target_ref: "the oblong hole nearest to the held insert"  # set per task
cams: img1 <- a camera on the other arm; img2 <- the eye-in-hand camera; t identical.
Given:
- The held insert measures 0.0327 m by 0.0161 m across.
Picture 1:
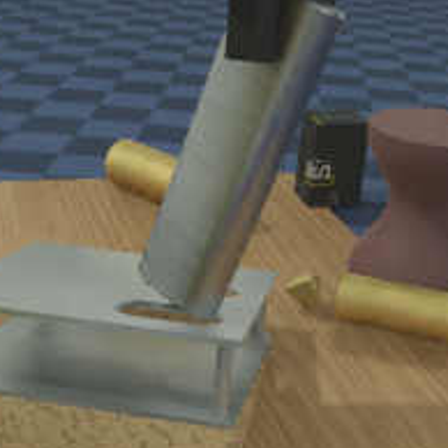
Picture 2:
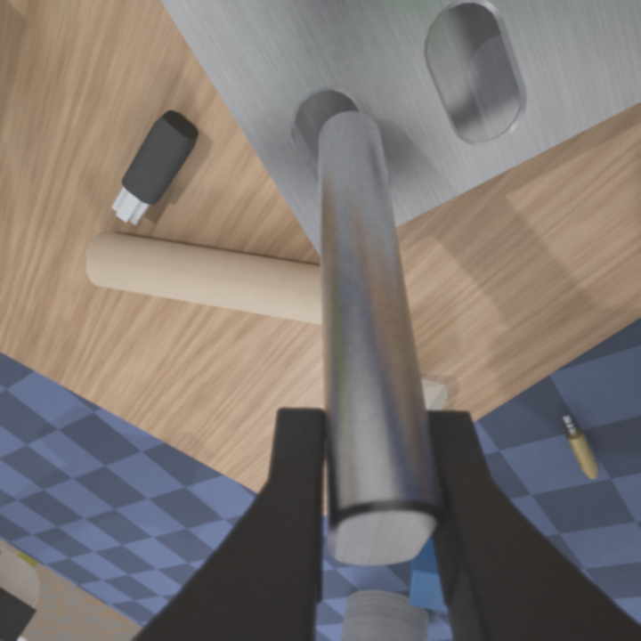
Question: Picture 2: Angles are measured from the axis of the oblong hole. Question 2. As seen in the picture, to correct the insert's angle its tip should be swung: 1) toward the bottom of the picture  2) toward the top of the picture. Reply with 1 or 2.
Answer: 1
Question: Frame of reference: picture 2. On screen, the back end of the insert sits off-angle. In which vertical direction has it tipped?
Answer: Down
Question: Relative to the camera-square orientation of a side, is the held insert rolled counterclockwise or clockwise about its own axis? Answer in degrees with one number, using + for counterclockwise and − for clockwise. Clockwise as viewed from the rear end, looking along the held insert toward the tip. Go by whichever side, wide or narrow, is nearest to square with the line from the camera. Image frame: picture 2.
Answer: -7
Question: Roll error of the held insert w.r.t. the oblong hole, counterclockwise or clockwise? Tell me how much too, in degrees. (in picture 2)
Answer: 30° clockwise
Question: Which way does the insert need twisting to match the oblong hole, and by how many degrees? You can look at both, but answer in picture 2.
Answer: Counterclockwise, 30°
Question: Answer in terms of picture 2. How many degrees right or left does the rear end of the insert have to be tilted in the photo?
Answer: 2° left.
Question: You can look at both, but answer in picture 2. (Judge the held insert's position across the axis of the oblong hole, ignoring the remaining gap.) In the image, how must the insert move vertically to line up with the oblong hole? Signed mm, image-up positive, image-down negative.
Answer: +1.3 mm
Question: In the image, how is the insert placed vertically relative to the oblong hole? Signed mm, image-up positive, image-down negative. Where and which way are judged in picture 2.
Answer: -1.3 mm
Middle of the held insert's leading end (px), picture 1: [176, 293]
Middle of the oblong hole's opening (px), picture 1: [169, 312]
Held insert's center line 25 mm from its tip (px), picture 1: [203, 225]
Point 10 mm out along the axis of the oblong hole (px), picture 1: [171, 282]
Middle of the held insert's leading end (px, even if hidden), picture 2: [347, 165]
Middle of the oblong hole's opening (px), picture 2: [342, 154]
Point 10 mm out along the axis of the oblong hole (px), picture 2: [343, 163]
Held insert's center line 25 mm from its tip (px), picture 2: [353, 226]
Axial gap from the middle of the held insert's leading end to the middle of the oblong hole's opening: 6.7 mm
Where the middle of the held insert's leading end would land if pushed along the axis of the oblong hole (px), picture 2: [346, 159]
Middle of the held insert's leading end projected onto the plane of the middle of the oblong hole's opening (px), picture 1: [175, 312]
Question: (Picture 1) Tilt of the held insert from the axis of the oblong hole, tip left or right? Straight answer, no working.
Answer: Left
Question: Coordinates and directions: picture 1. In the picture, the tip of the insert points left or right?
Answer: left
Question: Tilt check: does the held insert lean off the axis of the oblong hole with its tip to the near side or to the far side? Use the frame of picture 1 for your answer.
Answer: Far side
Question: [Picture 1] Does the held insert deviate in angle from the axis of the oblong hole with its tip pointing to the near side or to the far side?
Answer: Far side
